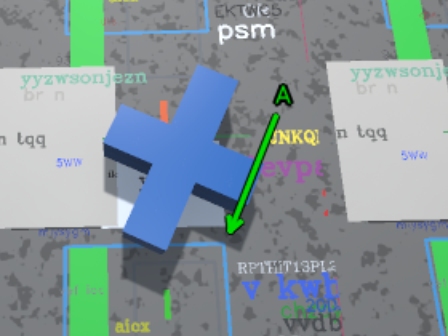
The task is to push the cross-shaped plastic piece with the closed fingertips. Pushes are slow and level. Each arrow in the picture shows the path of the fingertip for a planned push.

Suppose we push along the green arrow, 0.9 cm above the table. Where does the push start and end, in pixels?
From [276, 115] to [230, 231]

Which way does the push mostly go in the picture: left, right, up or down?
down

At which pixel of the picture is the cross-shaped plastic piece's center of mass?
[179, 159]

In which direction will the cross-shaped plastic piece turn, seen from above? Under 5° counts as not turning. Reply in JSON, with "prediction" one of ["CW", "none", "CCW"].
{"prediction": "CW"}
